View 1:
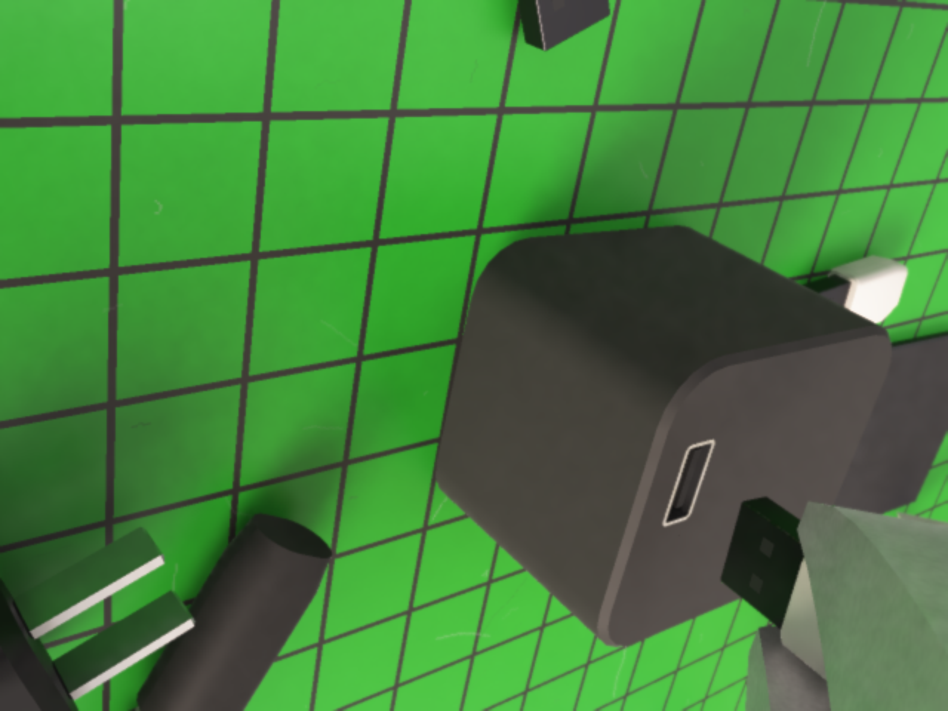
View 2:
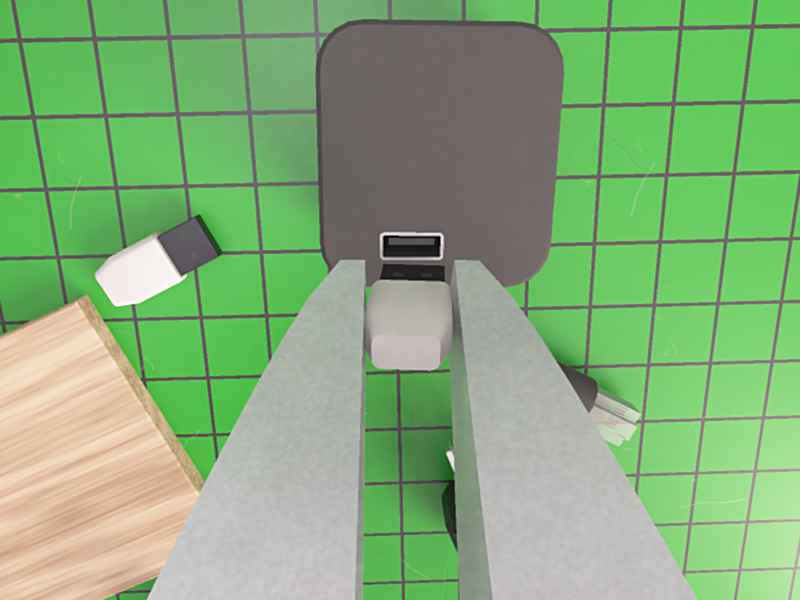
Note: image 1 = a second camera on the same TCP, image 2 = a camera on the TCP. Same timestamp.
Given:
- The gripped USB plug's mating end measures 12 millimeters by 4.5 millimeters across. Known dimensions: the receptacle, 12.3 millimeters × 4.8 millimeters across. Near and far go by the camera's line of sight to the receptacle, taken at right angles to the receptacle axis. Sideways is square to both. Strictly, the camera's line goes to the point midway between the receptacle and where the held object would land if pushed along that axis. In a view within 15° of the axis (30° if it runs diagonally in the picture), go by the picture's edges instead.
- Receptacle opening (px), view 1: [688, 483]
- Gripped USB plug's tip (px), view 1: [742, 538]
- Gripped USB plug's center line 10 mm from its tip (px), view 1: [799, 581]
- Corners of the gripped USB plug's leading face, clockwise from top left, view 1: [740, 500], [766, 495], [743, 574], [718, 580]
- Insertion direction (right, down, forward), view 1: [-0.59, -0.45, 0.67]
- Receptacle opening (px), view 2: [411, 246]
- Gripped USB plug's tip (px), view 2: [413, 274]
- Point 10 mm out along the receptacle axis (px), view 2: [413, 257]
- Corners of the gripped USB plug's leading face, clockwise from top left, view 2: [382, 263], [445, 264], [444, 286], [382, 284]
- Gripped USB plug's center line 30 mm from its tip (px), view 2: [406, 347]
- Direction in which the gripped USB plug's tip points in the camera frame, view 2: [0.05, -0.41, 0.91]
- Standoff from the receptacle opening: 12 mm
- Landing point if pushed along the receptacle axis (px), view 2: [411, 260]
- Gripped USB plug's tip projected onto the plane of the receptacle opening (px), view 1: [674, 487]

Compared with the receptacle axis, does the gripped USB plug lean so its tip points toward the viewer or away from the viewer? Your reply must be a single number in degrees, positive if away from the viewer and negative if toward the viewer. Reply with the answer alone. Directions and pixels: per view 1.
8

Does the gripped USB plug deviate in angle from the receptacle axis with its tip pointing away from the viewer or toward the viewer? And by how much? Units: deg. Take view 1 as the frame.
Away, 8°

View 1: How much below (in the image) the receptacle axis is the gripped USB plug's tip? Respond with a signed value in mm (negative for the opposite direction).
2

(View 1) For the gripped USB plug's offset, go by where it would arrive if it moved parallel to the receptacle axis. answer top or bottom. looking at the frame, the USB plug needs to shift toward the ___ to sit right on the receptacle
top

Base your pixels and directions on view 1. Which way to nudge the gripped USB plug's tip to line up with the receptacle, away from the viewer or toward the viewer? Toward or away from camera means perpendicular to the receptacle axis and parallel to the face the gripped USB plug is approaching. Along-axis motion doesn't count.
Away

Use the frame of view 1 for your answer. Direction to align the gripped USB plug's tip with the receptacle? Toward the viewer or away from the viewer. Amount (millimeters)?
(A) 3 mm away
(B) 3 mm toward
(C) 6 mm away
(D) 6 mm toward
A
